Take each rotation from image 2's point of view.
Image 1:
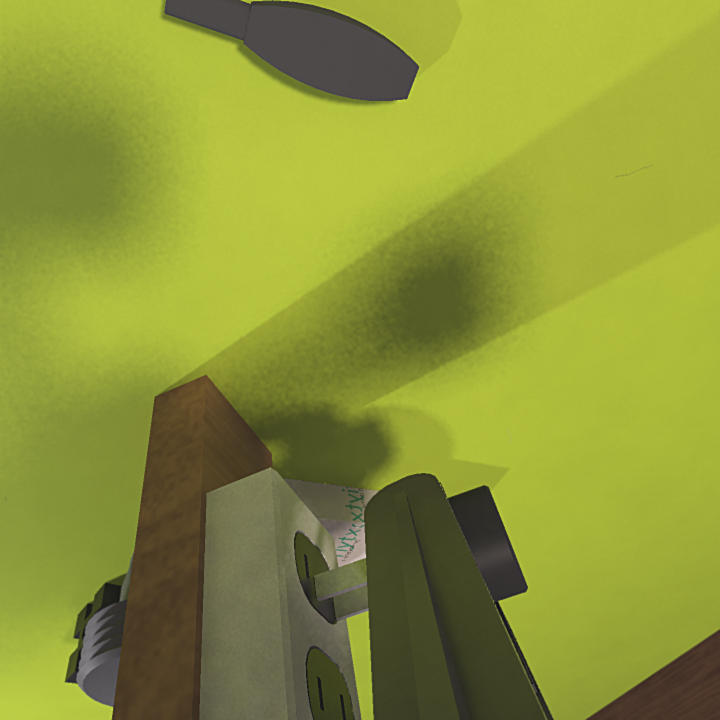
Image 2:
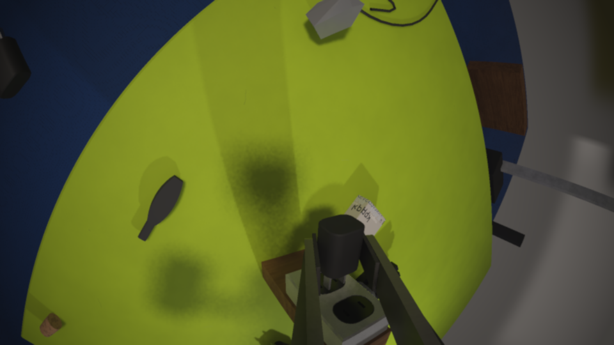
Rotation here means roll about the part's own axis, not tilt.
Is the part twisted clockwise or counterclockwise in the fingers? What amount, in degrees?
29° counterclockwise
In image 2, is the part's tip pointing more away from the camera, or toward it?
Away
